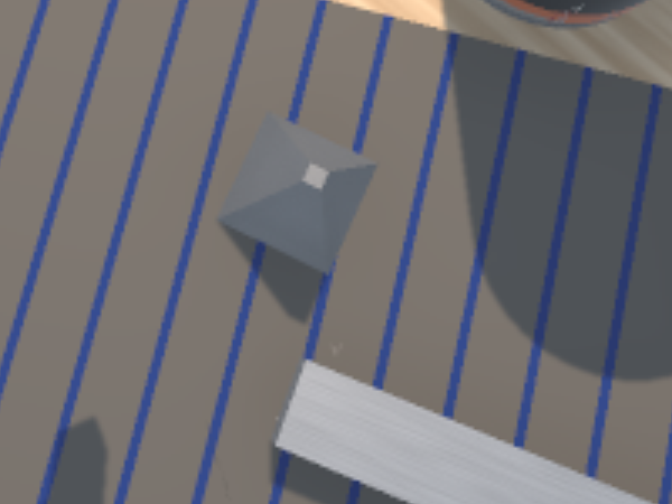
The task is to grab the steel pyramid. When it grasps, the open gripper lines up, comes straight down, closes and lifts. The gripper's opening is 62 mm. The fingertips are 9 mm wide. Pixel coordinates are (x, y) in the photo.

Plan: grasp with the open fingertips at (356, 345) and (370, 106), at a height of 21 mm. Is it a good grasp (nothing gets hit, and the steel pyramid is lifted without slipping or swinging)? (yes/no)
no
